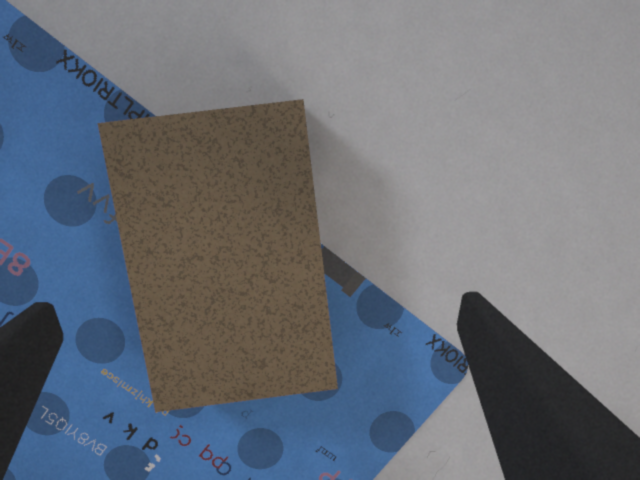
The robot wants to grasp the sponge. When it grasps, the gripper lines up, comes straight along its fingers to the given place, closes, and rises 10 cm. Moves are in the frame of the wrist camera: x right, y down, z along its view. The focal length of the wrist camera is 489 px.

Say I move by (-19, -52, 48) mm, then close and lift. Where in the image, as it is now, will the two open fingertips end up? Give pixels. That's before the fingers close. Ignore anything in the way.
(79, 145) and (366, 142)

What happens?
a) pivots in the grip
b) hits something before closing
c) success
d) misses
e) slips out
c

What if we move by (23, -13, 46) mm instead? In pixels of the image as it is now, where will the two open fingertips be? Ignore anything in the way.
(198, 259) and (487, 253)

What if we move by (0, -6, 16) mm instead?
(89, 289) and (443, 281)

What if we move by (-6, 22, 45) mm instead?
(113, 364) and (404, 356)

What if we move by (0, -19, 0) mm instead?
(58, 242) and (459, 235)

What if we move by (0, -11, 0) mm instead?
(58, 273) and (459, 265)

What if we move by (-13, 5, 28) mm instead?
(63, 323) and (390, 315)

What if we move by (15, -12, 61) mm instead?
(189, 260) and (453, 255)
